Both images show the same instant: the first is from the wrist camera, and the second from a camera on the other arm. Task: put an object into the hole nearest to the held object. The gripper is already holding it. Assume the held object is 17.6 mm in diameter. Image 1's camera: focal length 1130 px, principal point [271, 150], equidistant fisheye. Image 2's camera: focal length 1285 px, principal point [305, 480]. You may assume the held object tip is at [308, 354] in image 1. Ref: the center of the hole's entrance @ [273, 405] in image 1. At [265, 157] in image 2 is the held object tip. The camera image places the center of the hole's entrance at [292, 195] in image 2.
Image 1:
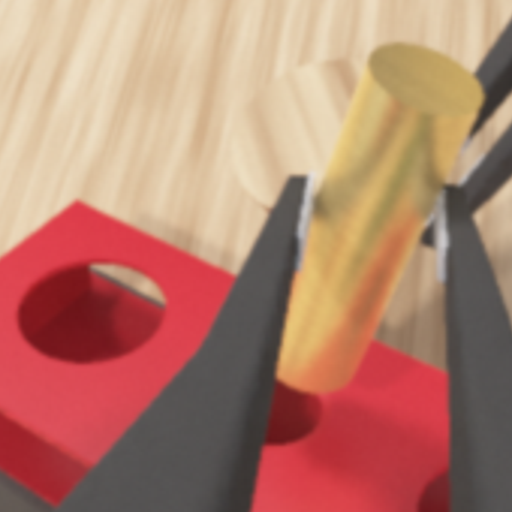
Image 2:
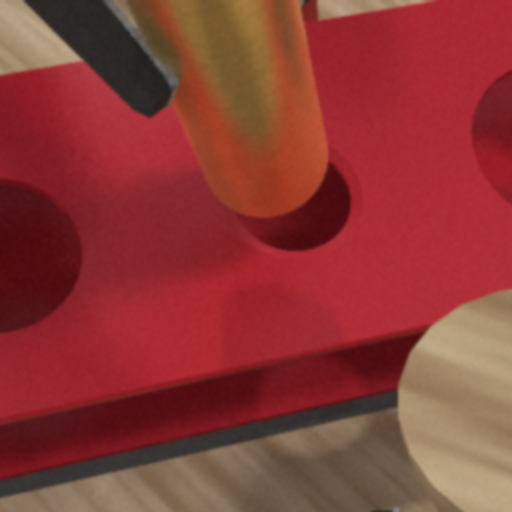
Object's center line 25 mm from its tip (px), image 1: [352, 253]
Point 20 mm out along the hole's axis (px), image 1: [273, 330]
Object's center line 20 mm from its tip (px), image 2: [244, 93]
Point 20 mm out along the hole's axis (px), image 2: [305, 118]
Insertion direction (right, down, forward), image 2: [-0.10, 0.32, 0.94]
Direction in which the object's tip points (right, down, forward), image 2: [0.10, 0.15, 0.98]
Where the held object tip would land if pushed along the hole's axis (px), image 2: [258, 215]
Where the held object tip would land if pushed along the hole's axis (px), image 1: [307, 412]

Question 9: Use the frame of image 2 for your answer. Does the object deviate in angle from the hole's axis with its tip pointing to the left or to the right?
Right

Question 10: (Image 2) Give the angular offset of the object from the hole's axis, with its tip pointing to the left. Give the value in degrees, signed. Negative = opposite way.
-9.8

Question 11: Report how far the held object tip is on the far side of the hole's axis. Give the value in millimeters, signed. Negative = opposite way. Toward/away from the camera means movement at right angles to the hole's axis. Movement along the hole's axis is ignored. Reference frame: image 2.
-4.3

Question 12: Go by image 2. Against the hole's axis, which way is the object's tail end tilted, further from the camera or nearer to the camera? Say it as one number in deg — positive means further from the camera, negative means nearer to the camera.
-11.9

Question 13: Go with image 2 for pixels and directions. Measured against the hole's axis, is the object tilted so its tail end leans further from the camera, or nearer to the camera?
Nearer

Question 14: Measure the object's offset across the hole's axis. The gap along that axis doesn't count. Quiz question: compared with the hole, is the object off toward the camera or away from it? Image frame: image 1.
Toward it
